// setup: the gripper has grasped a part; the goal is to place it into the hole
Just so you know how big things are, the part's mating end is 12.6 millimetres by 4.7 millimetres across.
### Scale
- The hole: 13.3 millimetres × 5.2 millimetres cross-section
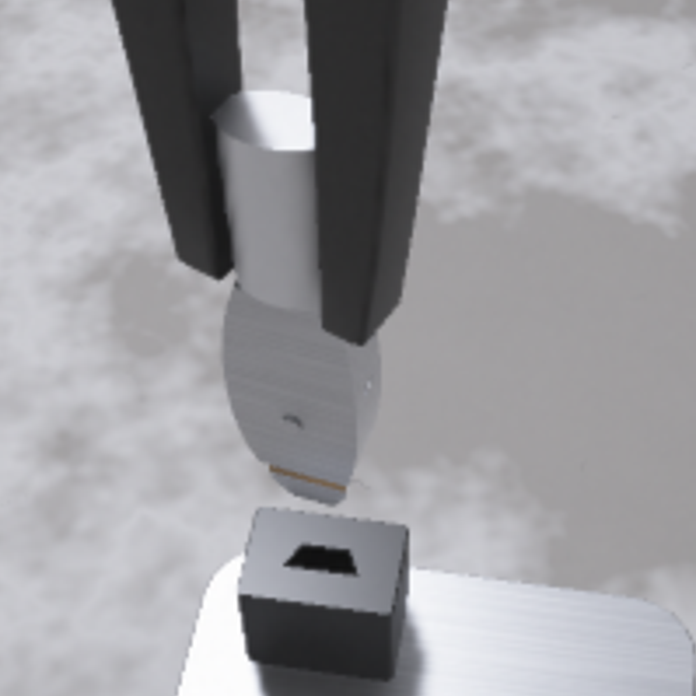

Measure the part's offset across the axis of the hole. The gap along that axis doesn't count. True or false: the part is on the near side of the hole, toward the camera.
True
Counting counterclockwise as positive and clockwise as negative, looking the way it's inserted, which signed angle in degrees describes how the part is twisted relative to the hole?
-11°
